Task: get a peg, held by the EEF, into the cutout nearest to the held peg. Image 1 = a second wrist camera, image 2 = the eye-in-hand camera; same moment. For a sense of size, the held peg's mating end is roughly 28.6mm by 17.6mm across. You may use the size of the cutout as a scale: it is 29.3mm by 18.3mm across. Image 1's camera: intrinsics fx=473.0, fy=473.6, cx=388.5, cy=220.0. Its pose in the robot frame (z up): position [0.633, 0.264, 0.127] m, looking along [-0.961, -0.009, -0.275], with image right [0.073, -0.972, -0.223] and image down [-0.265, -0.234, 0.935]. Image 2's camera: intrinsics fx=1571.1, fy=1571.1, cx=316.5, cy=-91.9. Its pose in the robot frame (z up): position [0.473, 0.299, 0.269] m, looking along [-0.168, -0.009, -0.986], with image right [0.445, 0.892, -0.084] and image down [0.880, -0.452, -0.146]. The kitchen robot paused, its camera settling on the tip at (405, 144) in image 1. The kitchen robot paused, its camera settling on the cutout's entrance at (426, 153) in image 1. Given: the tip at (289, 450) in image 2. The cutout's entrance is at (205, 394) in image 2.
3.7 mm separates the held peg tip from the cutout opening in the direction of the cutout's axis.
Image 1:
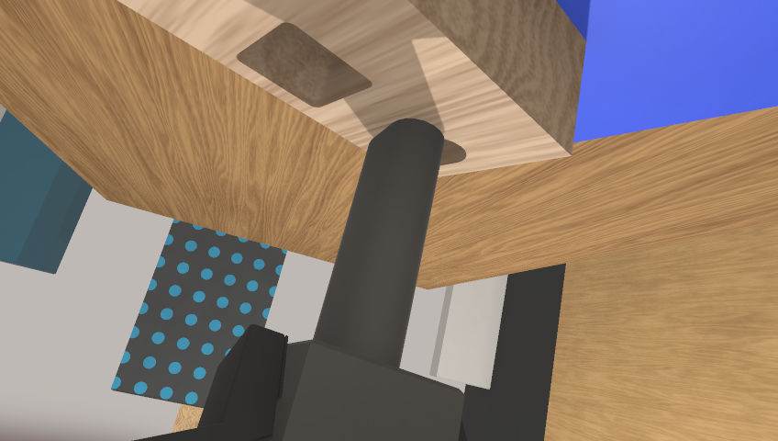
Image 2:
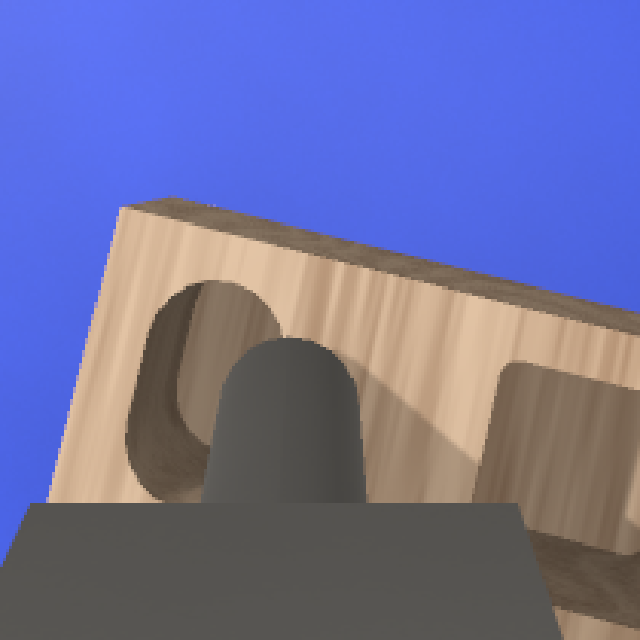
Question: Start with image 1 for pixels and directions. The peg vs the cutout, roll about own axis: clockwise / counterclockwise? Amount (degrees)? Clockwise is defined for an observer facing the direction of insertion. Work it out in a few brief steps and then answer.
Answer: Across its tip, its midline runs from (381, 131) to (427, 158)
Matched to the cutout, that would run from (386, 128) to (423, 160)
So it's rolled about 13° counterclockwise
Answer: 13° counterclockwise

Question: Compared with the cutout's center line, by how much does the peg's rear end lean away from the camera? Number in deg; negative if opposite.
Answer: -10

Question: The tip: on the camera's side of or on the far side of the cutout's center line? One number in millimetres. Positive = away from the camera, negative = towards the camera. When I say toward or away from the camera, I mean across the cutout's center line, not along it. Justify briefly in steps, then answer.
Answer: Image 1: tip at (405, 144), cutout at (426, 153)
Image 2: tip at (289, 450), cutout at (205, 394)
Let g be the gap along the axis, d the offset away from image 1's camera, and s the offset to the right in image 1
s ≈ -7.1 mm
In image 1 it looks -1.2 mm out along the axis: 0.91 g + 0.42 d + 0.01 s = -1.2
In image 2 it looks 12.4 mm across the axis (right is positive): -0.96 d - 0.29 s = 12.4
Solving: g = 3.7 mm, d = -10.8 mm
Answer: -10.8

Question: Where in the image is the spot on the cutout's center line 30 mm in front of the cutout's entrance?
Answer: (406, 238)

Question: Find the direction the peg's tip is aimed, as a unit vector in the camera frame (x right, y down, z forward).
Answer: [0.21, -0.87, 0.44]

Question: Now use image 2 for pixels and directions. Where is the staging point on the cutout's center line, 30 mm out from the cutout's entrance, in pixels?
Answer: (163, 437)

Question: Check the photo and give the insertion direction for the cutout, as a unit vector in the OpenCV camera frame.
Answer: [0.08, 0.15, 0.99]

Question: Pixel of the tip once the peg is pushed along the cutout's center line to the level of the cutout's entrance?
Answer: (292, 444)

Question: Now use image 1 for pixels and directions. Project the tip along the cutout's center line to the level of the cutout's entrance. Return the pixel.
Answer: (407, 134)

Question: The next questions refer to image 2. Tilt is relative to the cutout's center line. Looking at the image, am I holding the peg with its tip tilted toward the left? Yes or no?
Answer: Yes

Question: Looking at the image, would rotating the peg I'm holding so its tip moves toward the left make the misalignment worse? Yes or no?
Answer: Yes

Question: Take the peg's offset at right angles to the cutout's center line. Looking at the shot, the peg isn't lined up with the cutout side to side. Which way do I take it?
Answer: Left

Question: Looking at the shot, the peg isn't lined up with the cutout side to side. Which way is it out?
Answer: Right
